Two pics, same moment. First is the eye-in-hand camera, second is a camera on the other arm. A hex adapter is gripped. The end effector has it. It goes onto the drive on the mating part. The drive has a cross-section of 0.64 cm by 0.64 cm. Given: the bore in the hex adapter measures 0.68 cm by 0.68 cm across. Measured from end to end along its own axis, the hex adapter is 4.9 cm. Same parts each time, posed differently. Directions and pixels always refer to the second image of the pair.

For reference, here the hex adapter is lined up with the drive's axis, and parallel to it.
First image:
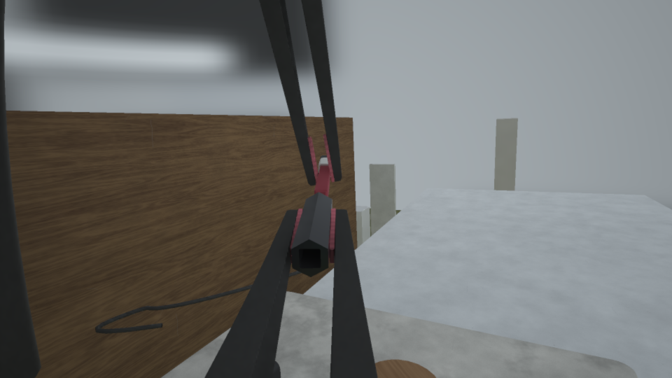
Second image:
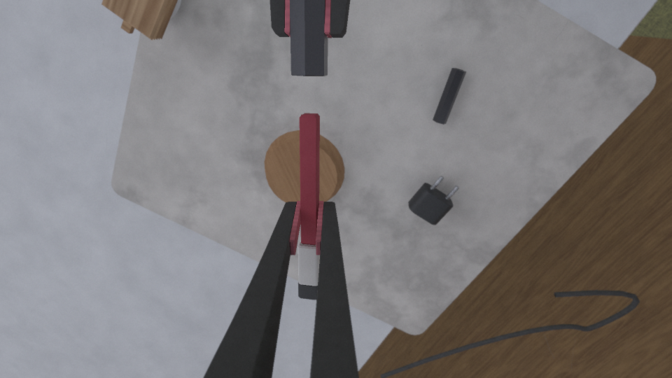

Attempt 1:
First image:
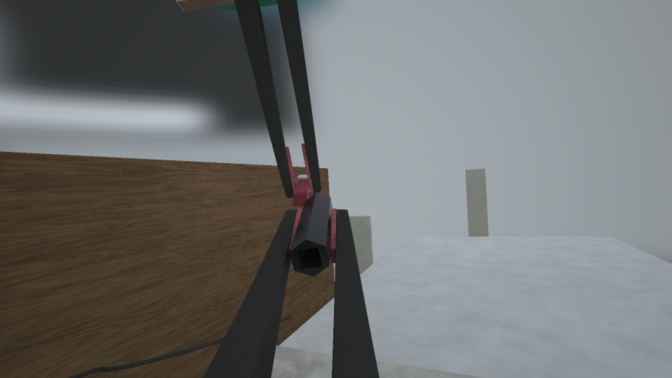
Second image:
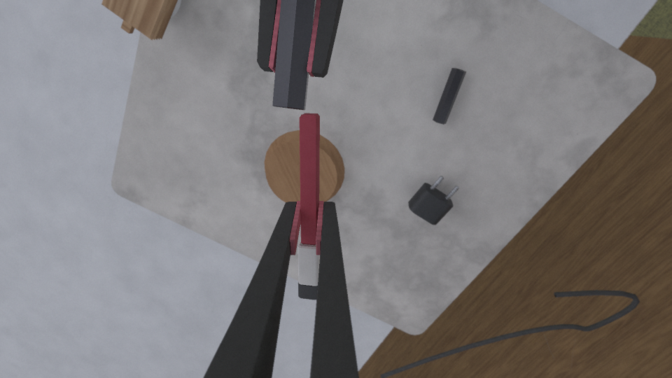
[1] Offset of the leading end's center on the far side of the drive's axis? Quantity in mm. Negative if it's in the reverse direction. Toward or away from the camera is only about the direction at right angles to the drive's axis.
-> 5
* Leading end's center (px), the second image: (289, 108)
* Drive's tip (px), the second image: (309, 114)

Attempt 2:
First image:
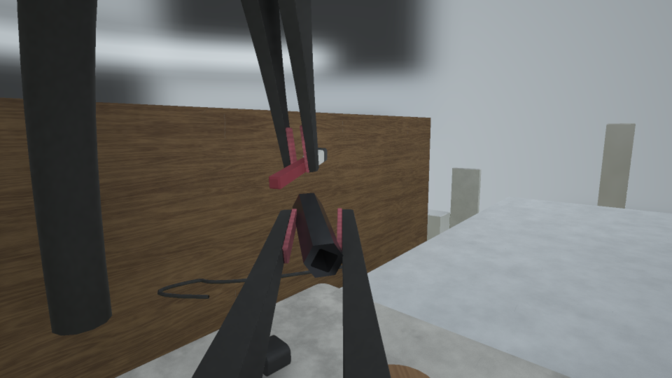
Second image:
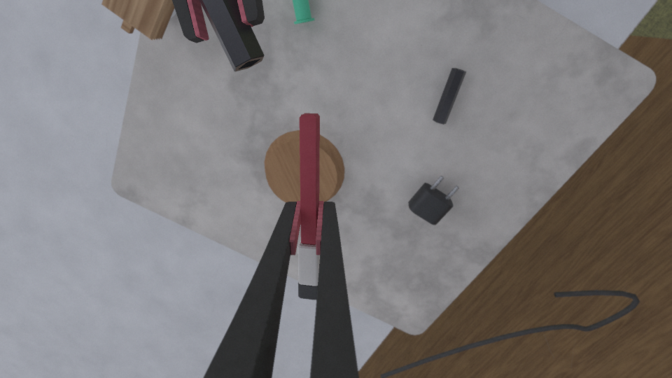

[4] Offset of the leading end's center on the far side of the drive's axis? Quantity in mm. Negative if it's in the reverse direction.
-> 11
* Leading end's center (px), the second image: (249, 64)
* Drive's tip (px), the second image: (309, 114)

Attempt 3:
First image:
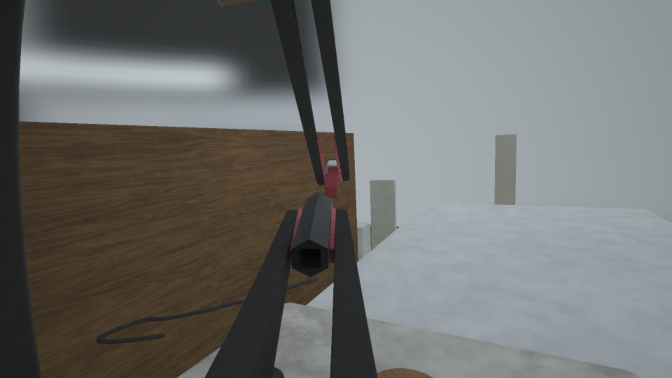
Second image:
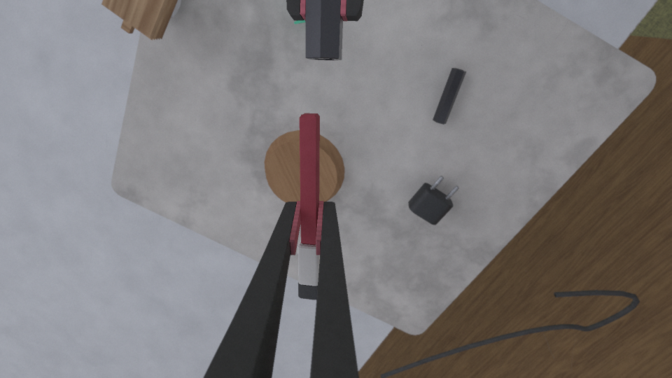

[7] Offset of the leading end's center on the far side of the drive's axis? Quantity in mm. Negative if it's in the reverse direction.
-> 0
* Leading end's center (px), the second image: (323, 59)
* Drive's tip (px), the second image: (309, 114)

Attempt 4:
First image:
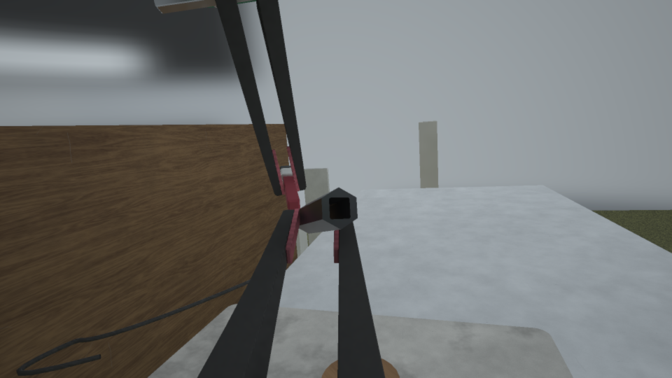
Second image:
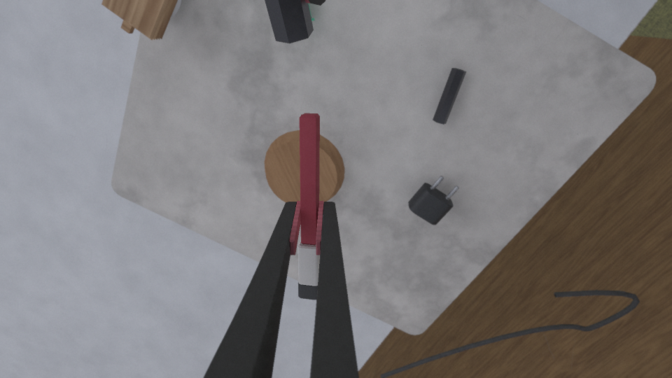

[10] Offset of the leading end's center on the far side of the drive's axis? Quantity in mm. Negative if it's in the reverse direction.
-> -1
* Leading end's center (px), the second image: (295, 36)
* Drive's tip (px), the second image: (309, 114)
